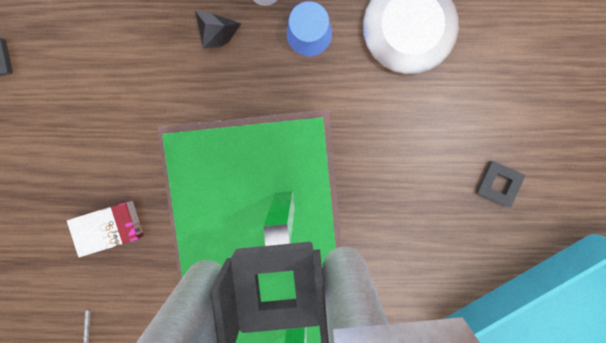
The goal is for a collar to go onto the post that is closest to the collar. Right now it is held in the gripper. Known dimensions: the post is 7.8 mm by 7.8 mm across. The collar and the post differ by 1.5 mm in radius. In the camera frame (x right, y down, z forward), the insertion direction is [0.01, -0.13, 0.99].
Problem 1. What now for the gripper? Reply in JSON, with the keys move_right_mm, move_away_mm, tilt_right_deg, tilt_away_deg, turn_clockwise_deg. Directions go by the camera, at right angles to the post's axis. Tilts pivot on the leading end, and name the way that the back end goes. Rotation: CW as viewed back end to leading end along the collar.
{"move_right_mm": -2.9, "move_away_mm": -9.5, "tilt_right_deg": 0, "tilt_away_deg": 0, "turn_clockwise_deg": 0}
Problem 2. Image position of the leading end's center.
[277, 282]
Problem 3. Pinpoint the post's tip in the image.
[276, 236]
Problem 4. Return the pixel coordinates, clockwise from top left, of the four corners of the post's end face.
[263, 226], [287, 223], [289, 247], [266, 249]
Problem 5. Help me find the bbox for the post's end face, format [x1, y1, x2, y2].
[263, 223, 289, 249]
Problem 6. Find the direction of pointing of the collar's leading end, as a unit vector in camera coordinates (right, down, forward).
[0.01, -0.13, 0.99]
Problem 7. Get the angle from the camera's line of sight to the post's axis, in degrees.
15 deg
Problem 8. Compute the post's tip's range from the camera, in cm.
16.5 cm
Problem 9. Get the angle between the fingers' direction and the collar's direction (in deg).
0 deg
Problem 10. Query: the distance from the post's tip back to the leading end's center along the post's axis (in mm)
15 mm
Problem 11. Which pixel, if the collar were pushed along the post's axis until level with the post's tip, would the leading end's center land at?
[280, 266]
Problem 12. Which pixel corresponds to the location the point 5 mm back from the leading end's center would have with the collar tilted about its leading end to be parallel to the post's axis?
[276, 288]
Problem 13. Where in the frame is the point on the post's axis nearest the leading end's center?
[273, 250]
